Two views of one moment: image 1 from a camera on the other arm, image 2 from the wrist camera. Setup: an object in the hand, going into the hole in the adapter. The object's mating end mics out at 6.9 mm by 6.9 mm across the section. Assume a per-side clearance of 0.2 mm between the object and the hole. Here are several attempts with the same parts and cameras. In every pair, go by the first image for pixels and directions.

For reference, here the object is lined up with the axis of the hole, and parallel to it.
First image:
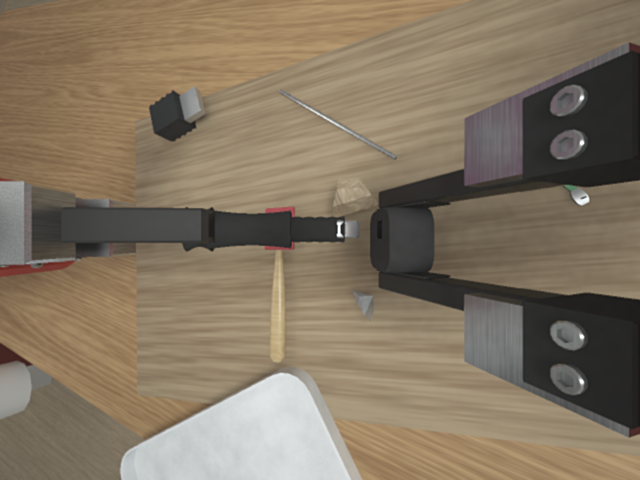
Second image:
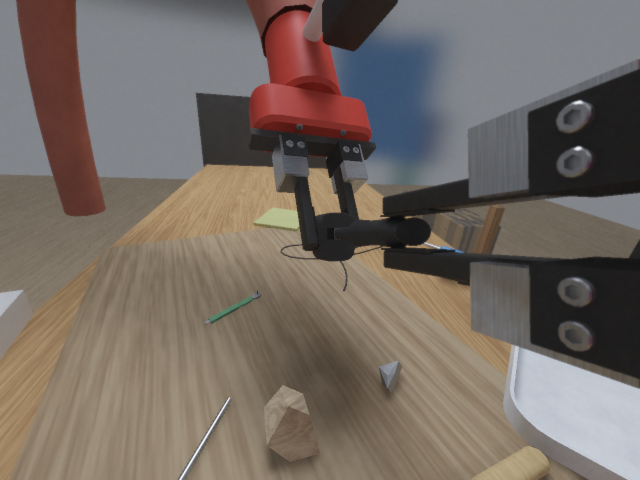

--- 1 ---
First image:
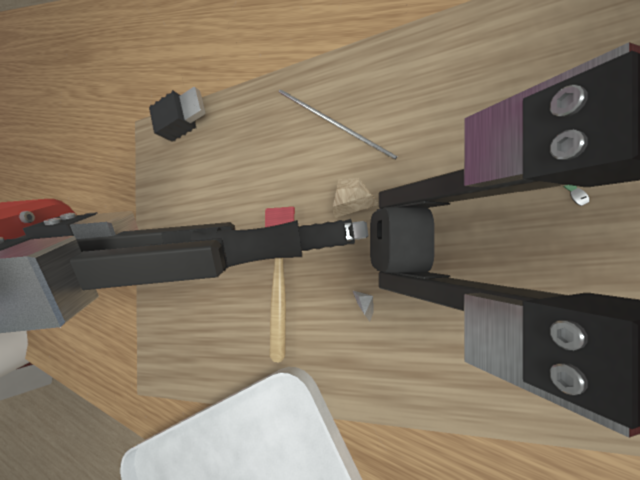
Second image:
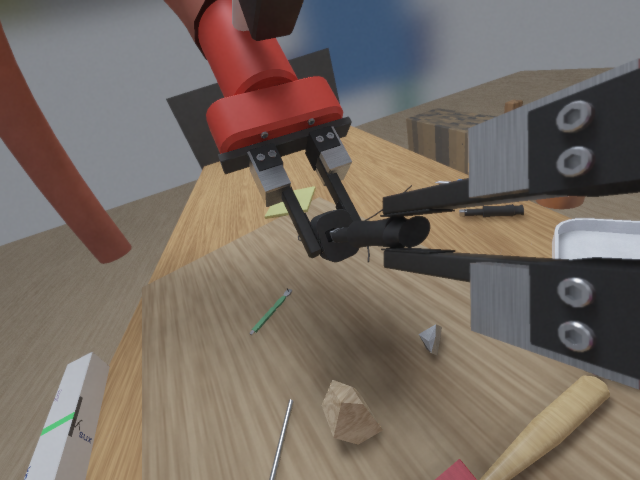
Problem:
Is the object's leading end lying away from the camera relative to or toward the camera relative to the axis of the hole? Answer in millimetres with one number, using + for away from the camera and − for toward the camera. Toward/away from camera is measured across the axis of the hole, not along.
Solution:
-0.1
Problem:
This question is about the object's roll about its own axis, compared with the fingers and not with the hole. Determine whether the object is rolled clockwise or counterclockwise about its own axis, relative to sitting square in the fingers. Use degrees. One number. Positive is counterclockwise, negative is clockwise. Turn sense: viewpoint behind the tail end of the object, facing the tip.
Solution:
23
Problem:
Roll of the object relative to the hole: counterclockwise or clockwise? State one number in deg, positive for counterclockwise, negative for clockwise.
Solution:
2
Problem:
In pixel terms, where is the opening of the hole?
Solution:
(379, 229)

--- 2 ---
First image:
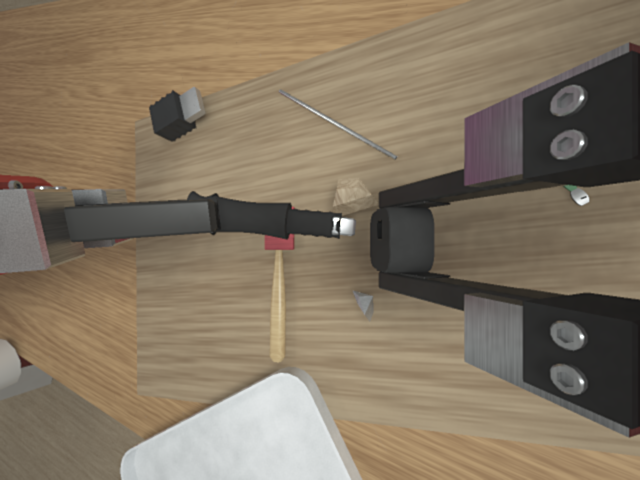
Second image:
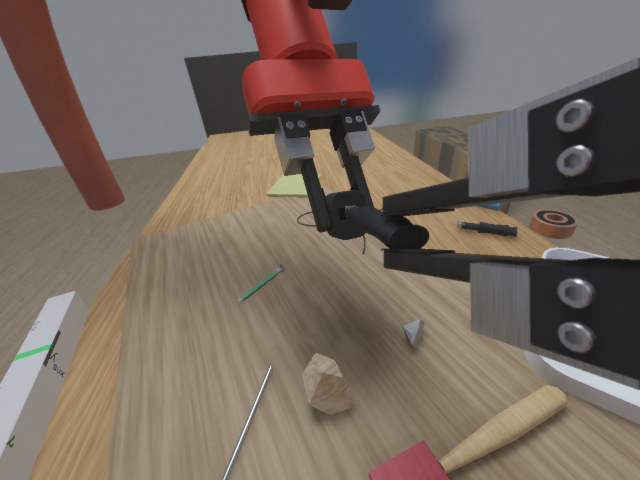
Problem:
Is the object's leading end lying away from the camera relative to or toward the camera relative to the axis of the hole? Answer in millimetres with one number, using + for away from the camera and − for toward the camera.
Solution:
-1.7
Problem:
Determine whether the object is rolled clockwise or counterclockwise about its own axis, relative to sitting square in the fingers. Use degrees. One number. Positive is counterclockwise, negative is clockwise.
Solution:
5
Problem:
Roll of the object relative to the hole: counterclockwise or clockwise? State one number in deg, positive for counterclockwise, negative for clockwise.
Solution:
-5
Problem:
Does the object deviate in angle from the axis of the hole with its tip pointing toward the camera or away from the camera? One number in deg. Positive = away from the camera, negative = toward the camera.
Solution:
-7
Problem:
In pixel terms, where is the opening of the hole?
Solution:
(379, 229)

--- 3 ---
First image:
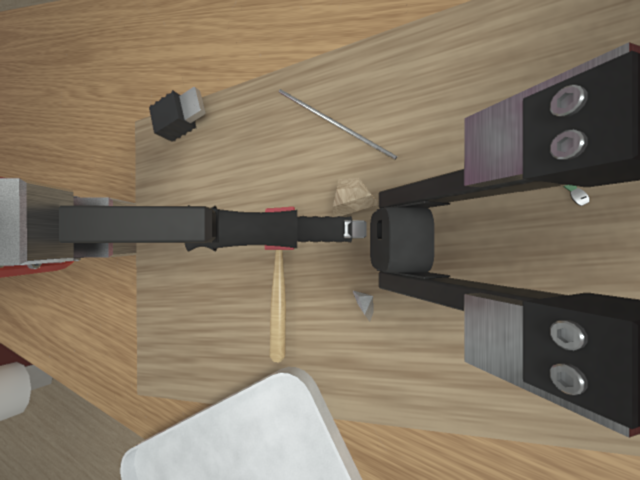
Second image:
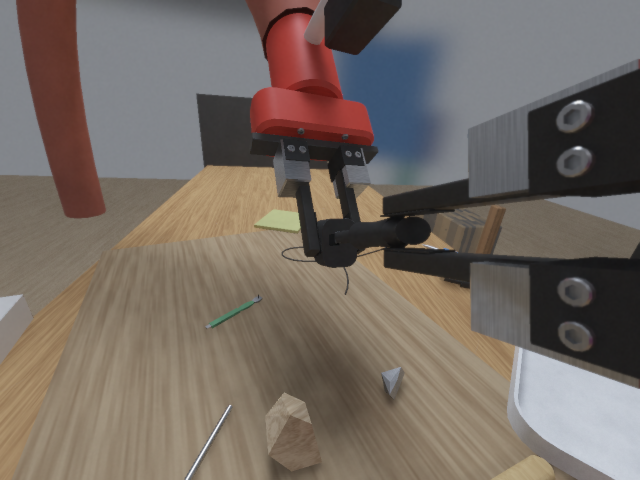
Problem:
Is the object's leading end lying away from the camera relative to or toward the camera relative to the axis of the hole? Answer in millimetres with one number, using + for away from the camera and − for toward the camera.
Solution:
-1.5
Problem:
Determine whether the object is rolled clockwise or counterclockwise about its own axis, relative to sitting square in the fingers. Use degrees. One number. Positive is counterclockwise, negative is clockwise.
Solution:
0
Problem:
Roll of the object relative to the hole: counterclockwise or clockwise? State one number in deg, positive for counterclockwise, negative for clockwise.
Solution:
0
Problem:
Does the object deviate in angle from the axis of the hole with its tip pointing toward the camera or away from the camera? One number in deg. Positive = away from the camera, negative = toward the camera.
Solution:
2
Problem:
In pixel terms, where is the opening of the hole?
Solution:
(379, 229)

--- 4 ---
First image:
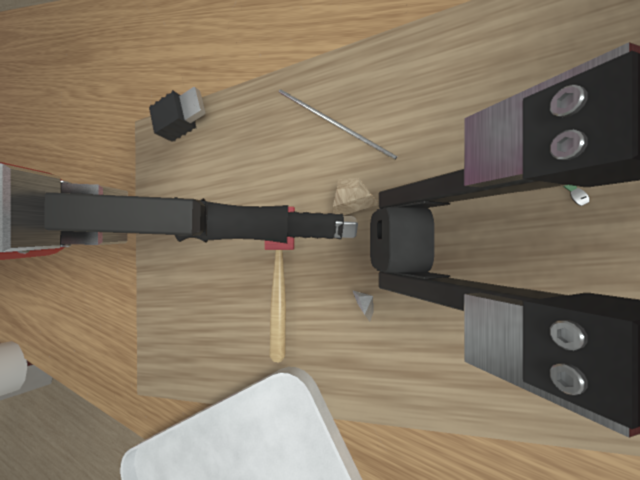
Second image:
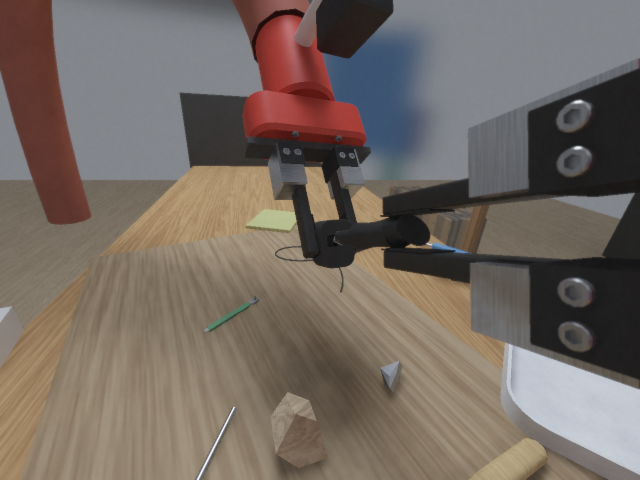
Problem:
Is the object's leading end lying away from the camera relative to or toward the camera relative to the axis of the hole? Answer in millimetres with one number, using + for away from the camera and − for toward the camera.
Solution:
-1.7
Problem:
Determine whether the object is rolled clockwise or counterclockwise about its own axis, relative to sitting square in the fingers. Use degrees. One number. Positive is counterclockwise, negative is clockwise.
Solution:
-25
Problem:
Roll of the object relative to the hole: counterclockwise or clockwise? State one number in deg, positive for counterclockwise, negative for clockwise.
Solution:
-27
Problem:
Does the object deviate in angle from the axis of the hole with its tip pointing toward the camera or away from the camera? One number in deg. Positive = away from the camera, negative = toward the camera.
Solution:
3
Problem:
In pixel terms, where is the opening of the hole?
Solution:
(379, 229)

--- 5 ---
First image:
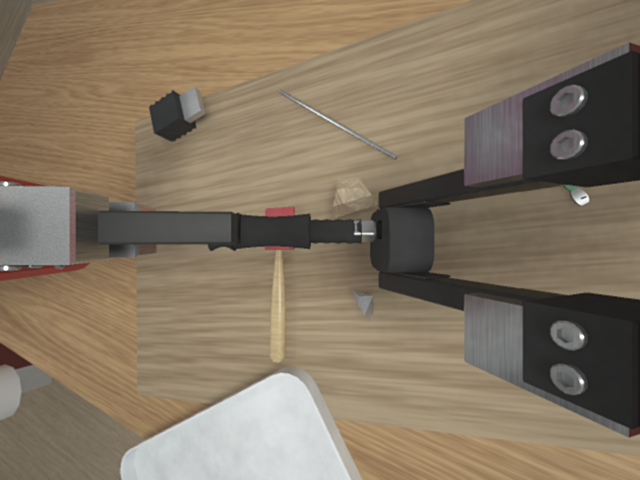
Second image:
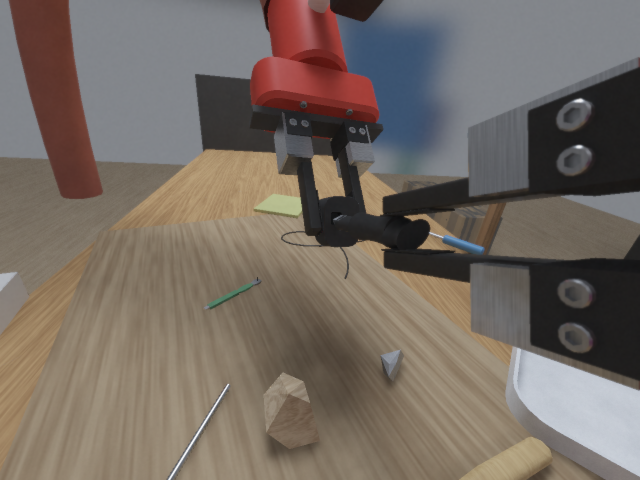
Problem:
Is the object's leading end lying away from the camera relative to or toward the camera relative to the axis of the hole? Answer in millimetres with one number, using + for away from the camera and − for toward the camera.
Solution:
2.2
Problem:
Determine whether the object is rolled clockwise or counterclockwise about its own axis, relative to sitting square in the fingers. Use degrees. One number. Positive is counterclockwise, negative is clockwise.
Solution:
28
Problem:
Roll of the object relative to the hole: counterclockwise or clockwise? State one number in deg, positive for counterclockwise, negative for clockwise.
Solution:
28
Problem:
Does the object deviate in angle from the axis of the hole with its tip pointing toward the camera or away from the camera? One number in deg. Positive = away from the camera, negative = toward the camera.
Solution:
-5
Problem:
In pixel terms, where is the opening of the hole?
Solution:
(379, 229)
